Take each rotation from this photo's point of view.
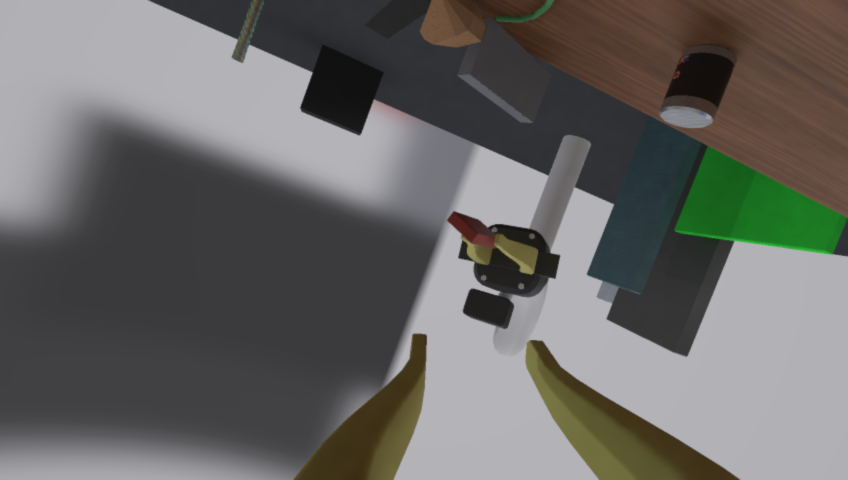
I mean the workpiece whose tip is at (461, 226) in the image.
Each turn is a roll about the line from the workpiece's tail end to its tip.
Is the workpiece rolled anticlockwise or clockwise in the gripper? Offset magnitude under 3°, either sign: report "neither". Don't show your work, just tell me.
clockwise
